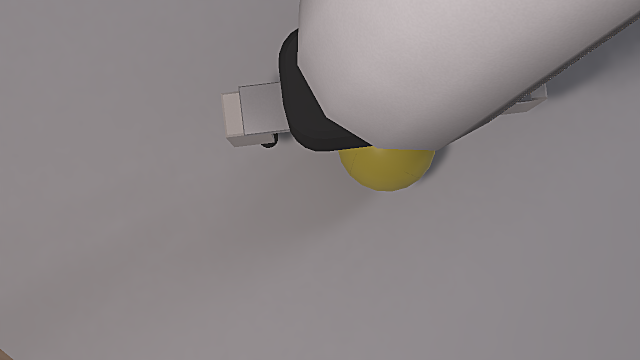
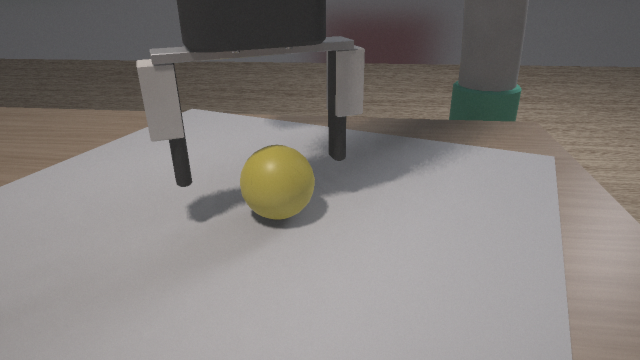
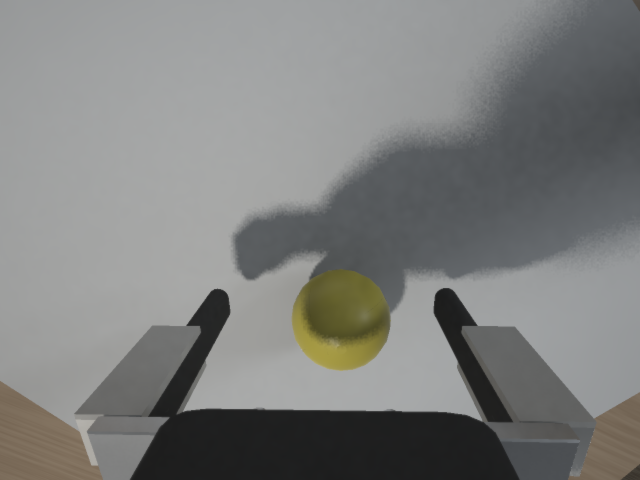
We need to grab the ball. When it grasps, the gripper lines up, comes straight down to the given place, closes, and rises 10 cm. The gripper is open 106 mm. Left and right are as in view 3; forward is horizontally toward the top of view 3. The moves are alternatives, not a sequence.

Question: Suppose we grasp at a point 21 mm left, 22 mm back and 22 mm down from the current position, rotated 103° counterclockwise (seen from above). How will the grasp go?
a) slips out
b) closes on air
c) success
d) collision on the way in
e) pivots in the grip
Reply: a

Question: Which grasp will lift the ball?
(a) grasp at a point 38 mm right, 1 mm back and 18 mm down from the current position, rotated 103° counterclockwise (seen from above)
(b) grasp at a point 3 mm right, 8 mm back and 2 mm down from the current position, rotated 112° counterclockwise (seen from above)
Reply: (b)

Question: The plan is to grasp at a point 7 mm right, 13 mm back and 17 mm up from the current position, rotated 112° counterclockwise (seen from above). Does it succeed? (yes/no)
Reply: no

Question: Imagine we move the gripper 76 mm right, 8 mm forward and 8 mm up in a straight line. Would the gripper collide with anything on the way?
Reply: Yes

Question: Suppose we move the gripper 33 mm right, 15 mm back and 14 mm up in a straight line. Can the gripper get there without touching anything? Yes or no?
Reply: Yes

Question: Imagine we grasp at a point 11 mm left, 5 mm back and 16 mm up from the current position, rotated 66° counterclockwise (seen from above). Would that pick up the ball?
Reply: No

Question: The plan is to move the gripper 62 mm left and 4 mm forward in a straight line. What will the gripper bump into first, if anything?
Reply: The ball
